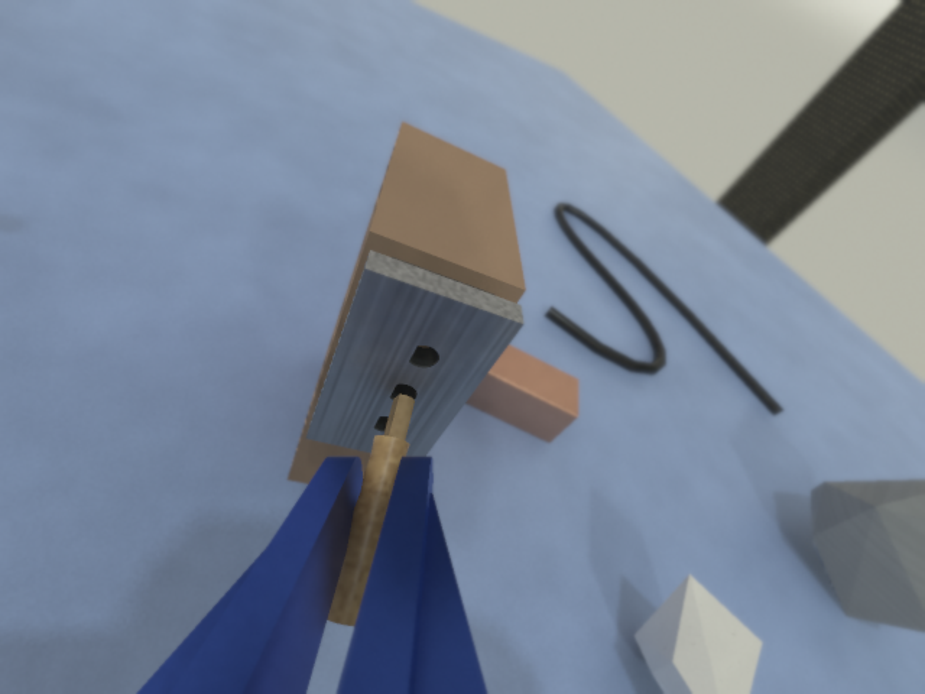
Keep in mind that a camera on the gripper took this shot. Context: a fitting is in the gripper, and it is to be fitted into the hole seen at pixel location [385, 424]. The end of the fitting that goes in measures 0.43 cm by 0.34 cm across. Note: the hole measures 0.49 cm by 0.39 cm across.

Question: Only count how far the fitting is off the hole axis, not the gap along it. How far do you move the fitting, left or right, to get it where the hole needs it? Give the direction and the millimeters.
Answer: 2.6 mm left

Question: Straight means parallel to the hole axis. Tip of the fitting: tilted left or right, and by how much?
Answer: Right by 7°

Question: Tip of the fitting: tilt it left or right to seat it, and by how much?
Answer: Left by 7°

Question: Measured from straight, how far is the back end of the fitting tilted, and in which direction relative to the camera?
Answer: 20°, away from the camera

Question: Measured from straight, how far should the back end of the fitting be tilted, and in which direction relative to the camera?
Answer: 20°, toward the camera

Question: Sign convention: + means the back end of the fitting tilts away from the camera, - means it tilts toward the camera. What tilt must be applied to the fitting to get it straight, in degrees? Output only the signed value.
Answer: -20

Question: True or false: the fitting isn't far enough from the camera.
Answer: True
